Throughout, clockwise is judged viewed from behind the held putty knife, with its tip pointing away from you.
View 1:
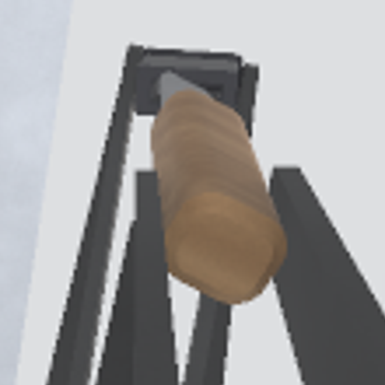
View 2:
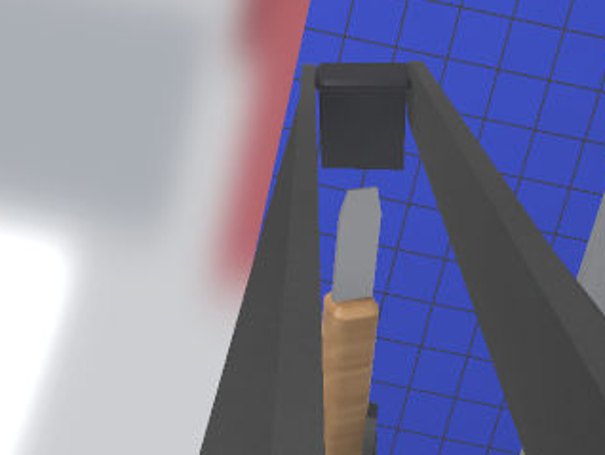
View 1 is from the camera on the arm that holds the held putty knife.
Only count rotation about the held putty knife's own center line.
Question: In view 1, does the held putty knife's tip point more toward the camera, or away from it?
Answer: Away
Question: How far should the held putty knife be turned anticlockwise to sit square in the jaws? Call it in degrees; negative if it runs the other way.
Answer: 30
